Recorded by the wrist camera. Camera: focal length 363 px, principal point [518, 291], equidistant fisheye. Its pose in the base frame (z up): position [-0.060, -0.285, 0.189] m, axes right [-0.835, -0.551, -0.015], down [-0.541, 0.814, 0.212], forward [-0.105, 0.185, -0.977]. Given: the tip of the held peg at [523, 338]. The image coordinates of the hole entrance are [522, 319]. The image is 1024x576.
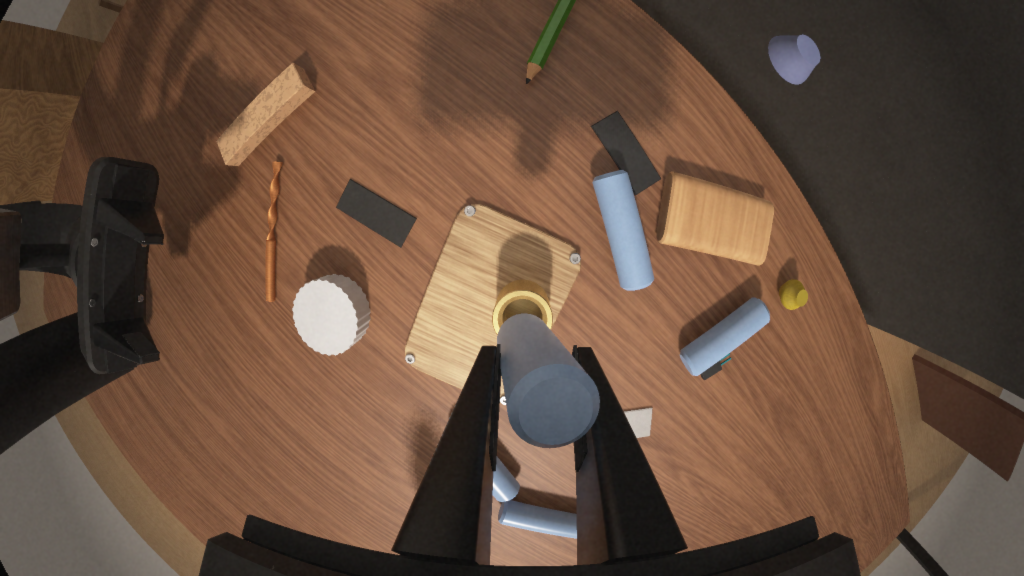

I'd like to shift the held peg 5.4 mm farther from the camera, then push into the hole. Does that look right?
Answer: Not yet. Tilt the held peg's tail end 6 degrees left and 6 degrees farther from the camera, pivoting on its tip. Then make that move, and push it straight in.
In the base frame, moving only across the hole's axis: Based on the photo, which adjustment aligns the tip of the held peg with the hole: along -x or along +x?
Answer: -x
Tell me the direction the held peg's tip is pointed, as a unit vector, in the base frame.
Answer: [0.04, 0.14, -0.99]
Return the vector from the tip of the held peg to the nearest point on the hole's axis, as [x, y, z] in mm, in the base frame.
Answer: [-2.6, 4.8, 0.0]
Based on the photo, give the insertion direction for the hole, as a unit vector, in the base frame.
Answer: [0.00, 0.00, -1.00]
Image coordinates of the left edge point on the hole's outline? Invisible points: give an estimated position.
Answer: [502, 319]
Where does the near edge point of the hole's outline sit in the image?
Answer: [522, 299]
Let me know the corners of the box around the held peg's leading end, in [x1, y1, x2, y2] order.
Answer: [502, 318, 543, 358]
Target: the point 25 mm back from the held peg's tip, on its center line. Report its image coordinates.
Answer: [532, 360]
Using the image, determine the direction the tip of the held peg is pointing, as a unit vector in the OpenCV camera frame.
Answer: [-0.09, -0.11, 0.99]
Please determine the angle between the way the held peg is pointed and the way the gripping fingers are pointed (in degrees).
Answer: 36
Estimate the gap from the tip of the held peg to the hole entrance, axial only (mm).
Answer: 40.9
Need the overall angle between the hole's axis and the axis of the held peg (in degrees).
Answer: 8
